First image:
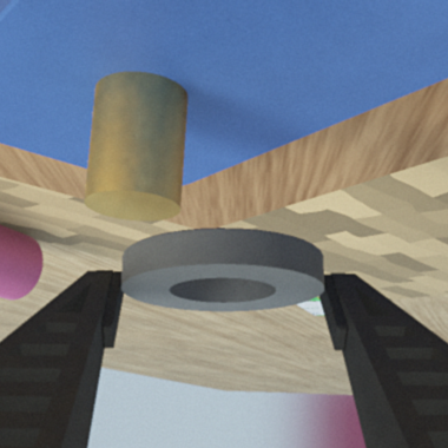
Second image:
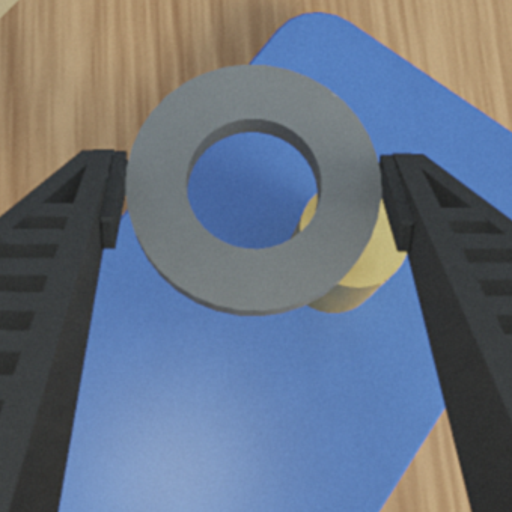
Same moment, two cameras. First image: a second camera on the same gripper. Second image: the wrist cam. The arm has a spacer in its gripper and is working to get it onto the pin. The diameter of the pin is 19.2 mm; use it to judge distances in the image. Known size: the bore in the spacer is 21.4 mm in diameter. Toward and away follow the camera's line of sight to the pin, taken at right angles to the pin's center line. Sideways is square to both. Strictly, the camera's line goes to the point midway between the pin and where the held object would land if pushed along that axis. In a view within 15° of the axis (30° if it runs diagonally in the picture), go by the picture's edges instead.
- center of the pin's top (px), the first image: (132, 206)
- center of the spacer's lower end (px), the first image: (222, 259)
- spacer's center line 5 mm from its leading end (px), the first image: (222, 282)
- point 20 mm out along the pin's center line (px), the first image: (124, 305)
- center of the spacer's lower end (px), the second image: (252, 193)
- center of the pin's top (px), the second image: (354, 232)
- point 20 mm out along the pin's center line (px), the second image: (380, 198)
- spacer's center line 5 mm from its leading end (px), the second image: (253, 185)
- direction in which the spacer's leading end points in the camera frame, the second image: [-0.03, 0.30, 0.95]
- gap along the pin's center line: 8.7 mm
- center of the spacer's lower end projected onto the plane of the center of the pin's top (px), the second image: (248, 209)
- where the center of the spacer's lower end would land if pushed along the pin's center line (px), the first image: (224, 218)

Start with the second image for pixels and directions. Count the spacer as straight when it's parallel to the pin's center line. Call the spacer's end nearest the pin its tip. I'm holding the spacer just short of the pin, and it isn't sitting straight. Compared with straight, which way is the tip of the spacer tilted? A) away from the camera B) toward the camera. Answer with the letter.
A

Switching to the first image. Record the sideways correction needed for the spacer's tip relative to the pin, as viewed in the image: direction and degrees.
Right, 3°

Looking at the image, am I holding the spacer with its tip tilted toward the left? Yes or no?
Yes

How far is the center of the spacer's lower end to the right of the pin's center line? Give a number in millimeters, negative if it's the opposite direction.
18.8

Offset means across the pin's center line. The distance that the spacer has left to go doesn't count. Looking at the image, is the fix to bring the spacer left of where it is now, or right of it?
The fix is to bring it left.
